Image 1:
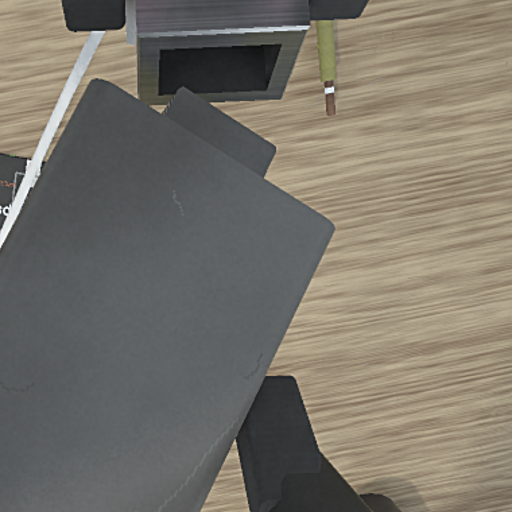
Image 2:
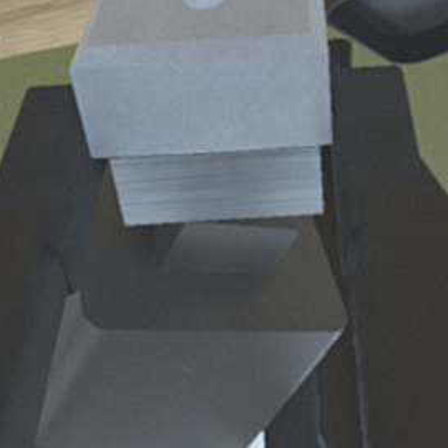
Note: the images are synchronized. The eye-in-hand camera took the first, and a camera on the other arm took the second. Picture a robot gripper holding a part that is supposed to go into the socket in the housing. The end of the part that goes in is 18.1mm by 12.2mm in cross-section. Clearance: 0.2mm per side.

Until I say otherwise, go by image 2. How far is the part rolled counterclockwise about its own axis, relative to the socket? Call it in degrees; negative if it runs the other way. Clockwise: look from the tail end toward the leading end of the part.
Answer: -16
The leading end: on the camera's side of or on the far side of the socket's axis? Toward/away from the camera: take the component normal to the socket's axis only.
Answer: far side
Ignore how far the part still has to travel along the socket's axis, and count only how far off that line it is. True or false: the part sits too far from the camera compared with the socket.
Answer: True
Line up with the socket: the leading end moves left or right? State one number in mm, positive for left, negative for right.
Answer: 1
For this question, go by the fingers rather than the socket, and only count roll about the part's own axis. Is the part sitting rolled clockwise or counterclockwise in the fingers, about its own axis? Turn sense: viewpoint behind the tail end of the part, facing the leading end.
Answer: clockwise
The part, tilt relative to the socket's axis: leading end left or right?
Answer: right
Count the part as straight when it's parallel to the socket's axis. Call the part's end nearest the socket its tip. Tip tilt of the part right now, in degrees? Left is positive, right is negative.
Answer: -28°
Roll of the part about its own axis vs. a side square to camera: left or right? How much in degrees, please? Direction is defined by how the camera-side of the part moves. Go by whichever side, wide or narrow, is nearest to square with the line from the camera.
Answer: right, 35 deg
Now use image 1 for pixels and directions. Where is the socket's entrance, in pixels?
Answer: [216, 71]
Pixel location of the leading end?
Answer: [217, 129]
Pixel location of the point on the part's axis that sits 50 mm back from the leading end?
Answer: [78, 402]
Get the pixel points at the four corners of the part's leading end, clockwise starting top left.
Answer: [183, 86], [275, 146], [246, 167], [162, 114]
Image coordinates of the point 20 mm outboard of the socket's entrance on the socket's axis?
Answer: [223, 189]
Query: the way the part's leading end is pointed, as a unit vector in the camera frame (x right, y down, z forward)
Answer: [0.45, -0.89, 0.10]
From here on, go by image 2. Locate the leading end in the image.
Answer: [235, 194]
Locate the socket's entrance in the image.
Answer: [228, 170]
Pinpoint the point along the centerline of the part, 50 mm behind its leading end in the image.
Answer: [124, 380]
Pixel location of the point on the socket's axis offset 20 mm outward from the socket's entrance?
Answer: [242, 268]
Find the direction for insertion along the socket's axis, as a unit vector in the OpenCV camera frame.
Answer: [-0.05, -0.84, -0.55]
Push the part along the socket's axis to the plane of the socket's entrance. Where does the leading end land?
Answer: [230, 152]
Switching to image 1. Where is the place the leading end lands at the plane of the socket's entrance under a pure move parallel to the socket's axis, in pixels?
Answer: [214, 84]
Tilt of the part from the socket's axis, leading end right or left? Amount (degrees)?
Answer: right, 29 deg
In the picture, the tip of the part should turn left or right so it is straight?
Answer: left
